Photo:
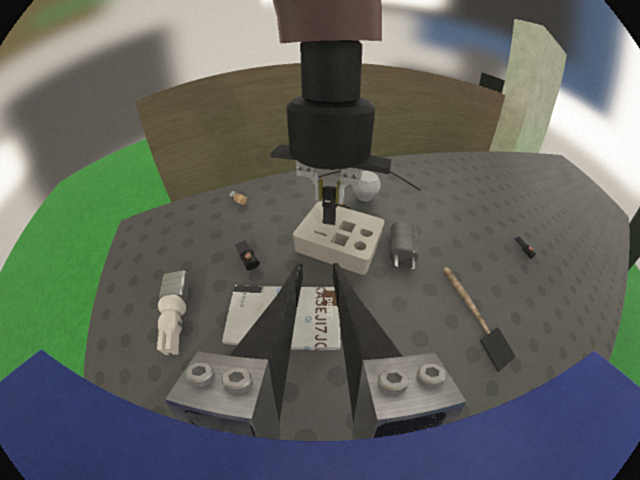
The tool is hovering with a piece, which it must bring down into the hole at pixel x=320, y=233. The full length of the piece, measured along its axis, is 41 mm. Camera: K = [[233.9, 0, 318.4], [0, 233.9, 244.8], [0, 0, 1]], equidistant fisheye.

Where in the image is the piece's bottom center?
(329, 224)
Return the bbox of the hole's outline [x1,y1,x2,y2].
[313, 230, 327, 235]
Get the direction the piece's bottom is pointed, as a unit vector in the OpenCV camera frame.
[0.00, 0.88, 0.47]
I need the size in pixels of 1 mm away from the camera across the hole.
0.6
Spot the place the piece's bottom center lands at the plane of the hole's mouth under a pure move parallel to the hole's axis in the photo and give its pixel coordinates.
(329, 227)
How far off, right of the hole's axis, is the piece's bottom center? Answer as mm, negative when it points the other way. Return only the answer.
9.3
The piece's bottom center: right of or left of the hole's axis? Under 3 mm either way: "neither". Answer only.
Right
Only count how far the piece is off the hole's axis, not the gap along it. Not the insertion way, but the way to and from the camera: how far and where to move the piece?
8.7 mm closer to the camera
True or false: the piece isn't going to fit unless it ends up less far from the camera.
True
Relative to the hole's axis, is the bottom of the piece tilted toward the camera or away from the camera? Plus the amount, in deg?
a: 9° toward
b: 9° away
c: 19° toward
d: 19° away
c
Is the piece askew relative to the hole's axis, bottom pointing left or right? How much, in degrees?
0°
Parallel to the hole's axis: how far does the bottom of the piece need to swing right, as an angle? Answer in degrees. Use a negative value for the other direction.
0
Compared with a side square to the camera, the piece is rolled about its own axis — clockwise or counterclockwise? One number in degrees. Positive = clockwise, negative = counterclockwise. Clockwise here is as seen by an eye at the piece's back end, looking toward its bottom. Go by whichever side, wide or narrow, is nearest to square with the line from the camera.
18
